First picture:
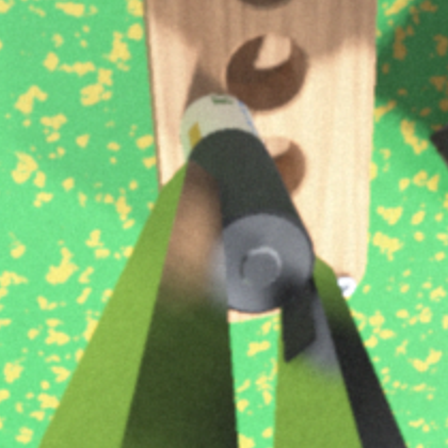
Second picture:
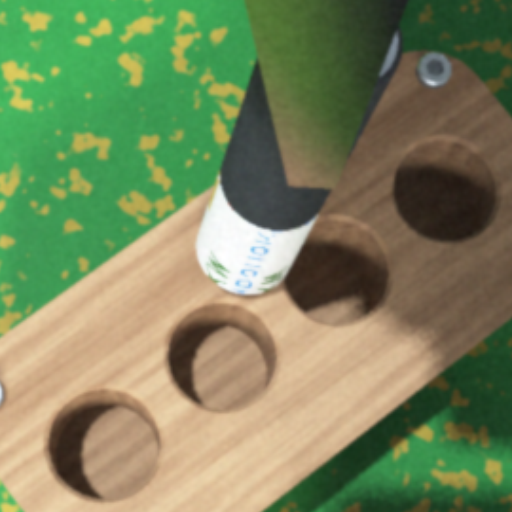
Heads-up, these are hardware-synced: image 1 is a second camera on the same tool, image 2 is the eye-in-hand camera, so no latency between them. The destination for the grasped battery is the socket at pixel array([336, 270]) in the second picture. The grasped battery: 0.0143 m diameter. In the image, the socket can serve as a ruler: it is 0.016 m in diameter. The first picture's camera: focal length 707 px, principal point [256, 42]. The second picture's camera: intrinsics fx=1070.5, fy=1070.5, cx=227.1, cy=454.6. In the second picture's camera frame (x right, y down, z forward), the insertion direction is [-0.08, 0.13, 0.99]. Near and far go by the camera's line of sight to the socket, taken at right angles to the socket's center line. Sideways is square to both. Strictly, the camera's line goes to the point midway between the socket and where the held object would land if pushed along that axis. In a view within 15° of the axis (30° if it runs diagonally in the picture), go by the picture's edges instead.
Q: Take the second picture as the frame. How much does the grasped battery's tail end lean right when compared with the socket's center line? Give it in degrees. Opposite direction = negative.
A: 2

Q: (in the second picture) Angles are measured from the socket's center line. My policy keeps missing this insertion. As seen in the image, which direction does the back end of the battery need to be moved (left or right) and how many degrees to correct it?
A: Left, 2 degrees

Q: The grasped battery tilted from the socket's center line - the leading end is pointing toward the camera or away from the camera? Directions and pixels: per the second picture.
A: Toward

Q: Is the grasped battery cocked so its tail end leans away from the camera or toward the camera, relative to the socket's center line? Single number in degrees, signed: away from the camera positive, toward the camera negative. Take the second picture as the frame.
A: 10

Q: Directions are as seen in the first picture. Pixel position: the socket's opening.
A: [267, 75]

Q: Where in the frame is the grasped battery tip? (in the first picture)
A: [216, 130]

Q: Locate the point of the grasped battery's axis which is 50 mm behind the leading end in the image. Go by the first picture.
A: [259, 263]

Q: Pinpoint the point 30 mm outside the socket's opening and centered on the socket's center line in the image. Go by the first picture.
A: [312, 155]

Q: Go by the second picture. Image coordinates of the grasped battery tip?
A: [243, 250]

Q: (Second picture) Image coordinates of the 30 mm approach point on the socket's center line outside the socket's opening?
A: [380, 195]

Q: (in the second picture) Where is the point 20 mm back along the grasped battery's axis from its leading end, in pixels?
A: [274, 181]

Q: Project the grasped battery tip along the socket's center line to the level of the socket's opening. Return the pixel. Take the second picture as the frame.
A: [243, 253]

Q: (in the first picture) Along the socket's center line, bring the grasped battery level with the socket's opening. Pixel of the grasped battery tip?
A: [215, 126]
